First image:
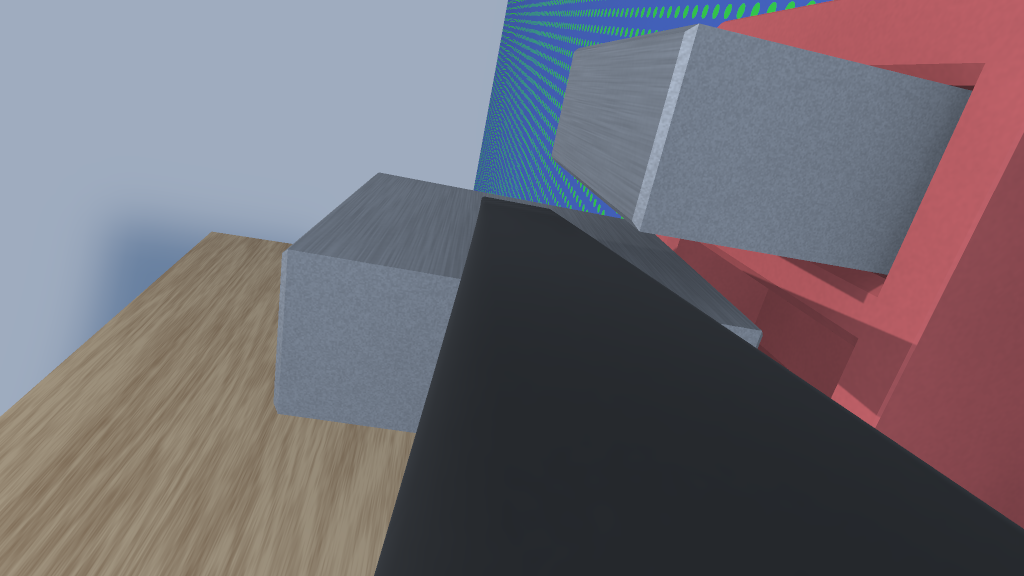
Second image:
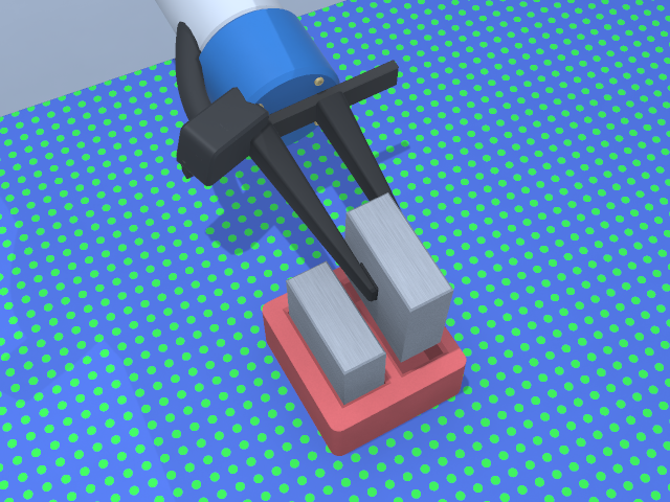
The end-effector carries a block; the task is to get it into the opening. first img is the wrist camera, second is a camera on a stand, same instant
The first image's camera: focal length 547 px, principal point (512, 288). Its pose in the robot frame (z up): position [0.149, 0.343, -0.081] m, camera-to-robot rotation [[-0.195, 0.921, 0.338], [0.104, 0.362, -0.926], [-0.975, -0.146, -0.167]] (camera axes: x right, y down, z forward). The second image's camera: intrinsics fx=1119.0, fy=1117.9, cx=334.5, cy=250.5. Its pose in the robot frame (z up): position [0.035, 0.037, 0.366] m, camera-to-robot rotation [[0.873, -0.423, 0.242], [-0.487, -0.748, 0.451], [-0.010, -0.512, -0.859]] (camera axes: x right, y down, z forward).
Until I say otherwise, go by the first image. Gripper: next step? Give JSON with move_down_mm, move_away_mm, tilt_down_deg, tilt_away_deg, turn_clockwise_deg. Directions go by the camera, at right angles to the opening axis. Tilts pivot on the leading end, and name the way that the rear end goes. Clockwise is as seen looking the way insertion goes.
{"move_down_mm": 0.6, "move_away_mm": 1.5, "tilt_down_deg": 1, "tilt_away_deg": -3, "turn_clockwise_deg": 0}
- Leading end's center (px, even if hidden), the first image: (671, 319)
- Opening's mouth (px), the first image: (714, 329)
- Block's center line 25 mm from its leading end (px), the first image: (538, 297)
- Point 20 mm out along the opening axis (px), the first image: (614, 314)
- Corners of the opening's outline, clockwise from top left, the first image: (674, 229), (841, 345), (778, 486), (646, 320)
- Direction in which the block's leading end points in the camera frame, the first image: [0.98, 0.17, 0.11]
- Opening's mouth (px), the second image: (393, 316)
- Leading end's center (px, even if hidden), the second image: (390, 306)
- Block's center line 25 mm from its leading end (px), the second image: (393, 284)
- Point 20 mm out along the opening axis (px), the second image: (394, 297)
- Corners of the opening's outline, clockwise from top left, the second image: (344, 282), (383, 263), (443, 351), (402, 372)
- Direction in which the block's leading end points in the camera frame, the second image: [-0.02, 0.46, 0.89]
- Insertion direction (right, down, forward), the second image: [0.01, 0.51, 0.86]
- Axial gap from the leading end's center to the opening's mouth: 10 mm
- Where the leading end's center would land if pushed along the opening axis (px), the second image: (390, 315)
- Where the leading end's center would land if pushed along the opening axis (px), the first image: (719, 327)
